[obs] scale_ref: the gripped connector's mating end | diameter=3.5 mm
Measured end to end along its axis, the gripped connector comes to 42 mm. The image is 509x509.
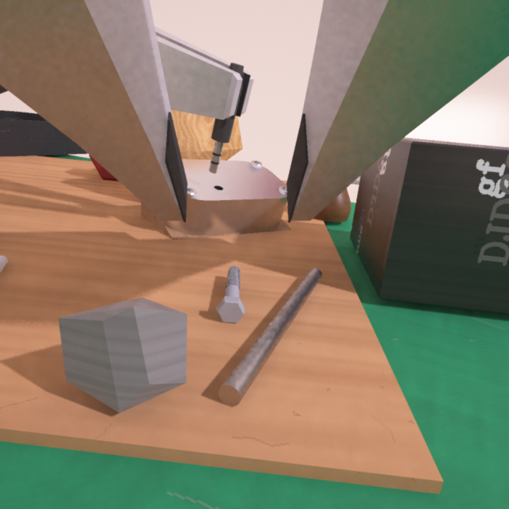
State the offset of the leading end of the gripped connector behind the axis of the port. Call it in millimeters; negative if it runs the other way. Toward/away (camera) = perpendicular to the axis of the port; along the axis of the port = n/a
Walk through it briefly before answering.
Tip at (212, 172), port at (218, 188)
Gap along the axis ≈ 7.4 mm
Pushed straight in, it lands at (209, 188)
Its miss has a component of 2.9 px toward the viewer
Scale that way ≈ 1.02 px/mm
Offset = 2.9 / 1.02 = 2.8 mm
Answer: -2.8
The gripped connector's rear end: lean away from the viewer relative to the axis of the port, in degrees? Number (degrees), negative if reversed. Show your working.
Tip at (212, 172)
30 mm back along its center line: (229, 98)
If it were straight, that would be at (228, 100)
The difference has a component of 1.8 px away from the viewer
At about 0.67 px/mm, that's 1.8 / 0.67 = 2.7 mm
Its rear end leans asin(2.7 / 30) = 5° that way, so its tip points toward the viewer
Answer: 5
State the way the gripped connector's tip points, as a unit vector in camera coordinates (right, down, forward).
[-0.26, 0.85, 0.47]
